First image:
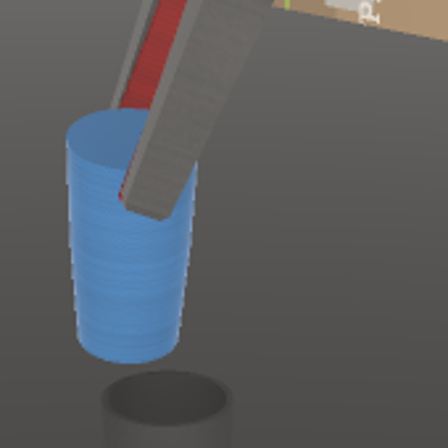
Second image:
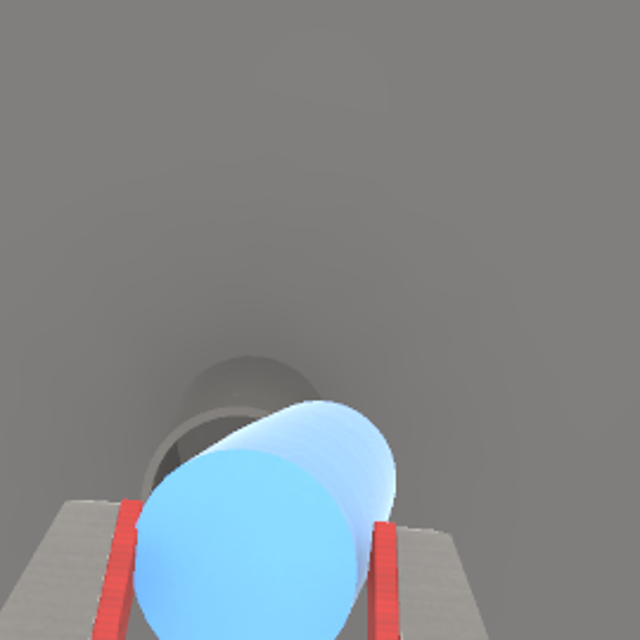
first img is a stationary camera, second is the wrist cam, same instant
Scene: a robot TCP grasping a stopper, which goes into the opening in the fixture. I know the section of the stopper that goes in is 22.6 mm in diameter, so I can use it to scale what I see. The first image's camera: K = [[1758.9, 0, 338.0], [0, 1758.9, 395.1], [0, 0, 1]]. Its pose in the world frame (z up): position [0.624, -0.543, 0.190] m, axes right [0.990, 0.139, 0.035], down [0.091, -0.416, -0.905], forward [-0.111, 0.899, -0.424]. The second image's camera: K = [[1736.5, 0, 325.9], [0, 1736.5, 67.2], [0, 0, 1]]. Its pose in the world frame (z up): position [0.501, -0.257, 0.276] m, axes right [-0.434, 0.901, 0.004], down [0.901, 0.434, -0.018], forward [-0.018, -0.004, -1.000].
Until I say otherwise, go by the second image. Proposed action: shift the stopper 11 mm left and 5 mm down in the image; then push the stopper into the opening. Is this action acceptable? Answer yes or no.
No. Tilt the stopper's rear end 11 degrees right, pivoting on its leading end. Then make that move, and guide it straight in.
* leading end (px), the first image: [128, 335]
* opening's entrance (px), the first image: [167, 397]
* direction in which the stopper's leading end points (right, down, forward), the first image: [-0.09, 0.81, 0.58]
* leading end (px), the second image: [320, 477]
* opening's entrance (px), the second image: [237, 502]
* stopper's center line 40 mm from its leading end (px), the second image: [248, 558]
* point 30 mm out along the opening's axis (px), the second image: [224, 563]
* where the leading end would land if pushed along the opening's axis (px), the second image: [320, 462]
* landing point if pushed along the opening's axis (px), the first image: [128, 377]
